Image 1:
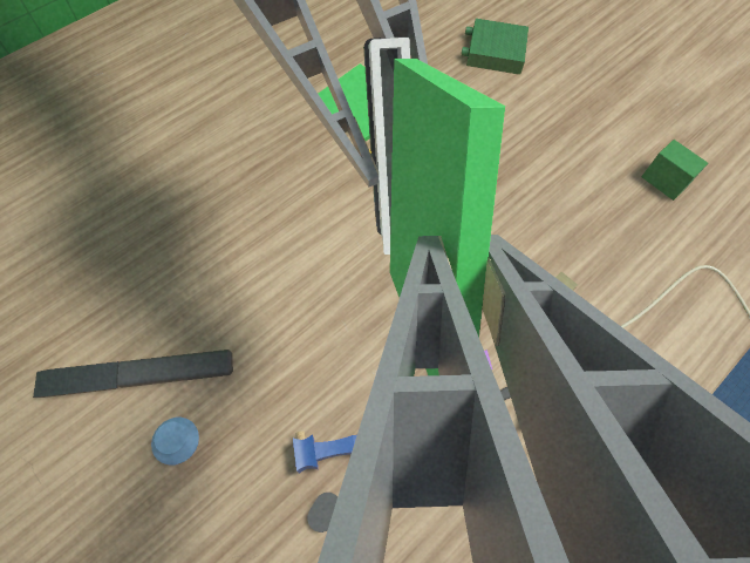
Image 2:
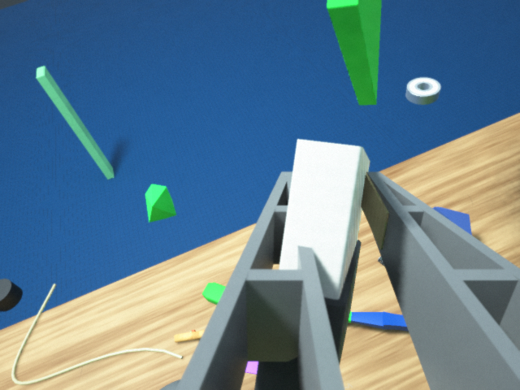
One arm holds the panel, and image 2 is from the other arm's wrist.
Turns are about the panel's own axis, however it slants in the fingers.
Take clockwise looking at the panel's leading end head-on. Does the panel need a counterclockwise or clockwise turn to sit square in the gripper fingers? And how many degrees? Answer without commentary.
clockwise, 1°
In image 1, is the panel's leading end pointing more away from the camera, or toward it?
away
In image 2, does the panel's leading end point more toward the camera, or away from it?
toward
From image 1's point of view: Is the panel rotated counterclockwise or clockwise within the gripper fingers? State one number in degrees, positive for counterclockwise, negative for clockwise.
-1
